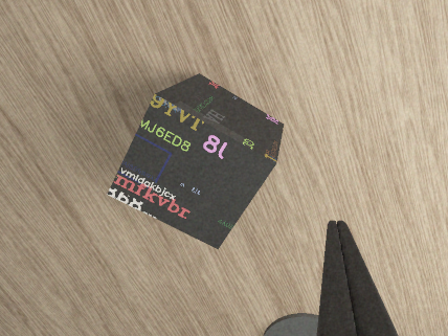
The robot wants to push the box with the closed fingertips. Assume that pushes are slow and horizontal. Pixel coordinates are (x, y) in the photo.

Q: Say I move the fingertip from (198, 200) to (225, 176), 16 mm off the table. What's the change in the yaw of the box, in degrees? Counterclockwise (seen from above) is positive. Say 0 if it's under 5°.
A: 21
